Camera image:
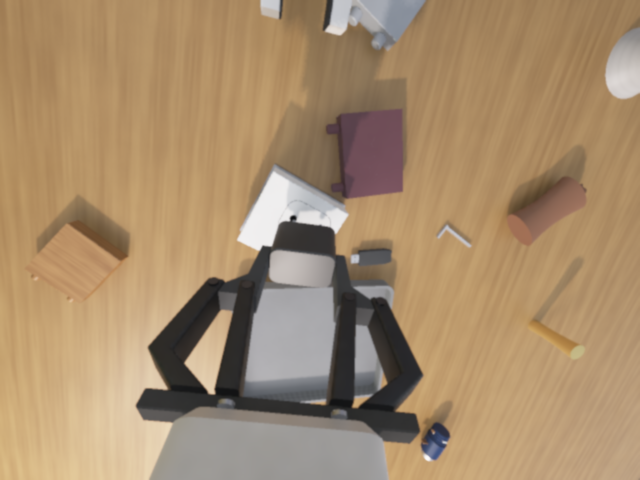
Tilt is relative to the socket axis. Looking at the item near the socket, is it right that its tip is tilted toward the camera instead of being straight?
Yes
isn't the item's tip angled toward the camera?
yes
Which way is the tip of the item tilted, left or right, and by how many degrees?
Right, 9 degrees
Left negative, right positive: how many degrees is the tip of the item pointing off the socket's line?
9°
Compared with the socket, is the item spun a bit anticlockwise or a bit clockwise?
anticlockwise
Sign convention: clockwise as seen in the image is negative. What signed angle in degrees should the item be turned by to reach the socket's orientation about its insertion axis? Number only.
-24
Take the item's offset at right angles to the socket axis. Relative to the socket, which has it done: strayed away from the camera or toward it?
toward
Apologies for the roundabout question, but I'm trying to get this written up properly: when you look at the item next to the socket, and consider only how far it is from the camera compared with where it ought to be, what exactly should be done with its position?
Move it farther from the camera
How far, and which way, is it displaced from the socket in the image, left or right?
2.0 mm right
